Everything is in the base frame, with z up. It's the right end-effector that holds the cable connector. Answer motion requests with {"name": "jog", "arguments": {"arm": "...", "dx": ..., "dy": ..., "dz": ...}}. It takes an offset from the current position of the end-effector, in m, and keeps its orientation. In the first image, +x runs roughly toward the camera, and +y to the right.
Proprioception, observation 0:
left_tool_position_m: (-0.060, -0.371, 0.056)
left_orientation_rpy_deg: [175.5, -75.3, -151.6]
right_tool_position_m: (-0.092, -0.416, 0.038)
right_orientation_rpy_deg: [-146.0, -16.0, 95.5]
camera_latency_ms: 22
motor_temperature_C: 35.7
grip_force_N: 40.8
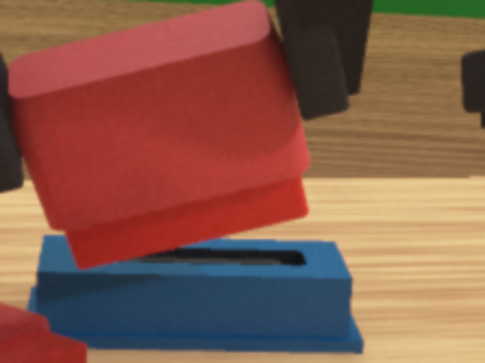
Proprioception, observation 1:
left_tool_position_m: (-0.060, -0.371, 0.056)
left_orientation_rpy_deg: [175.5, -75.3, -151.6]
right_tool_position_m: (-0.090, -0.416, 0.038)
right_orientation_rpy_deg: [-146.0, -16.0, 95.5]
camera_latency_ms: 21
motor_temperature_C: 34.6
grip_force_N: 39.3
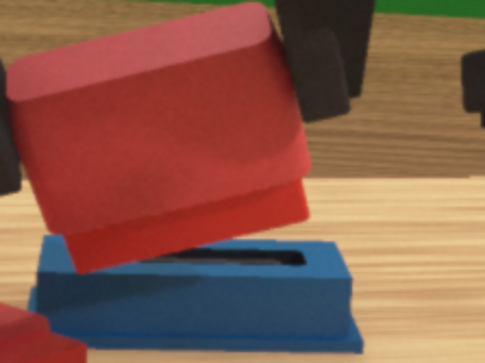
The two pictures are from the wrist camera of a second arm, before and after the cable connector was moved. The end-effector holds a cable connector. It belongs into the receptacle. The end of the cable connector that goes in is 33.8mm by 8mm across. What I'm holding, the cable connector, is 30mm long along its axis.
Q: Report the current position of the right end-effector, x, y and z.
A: (-0.090, -0.416, 0.038)
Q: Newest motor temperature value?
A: 34.6 C
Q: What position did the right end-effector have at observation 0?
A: (-0.092, -0.416, 0.038)
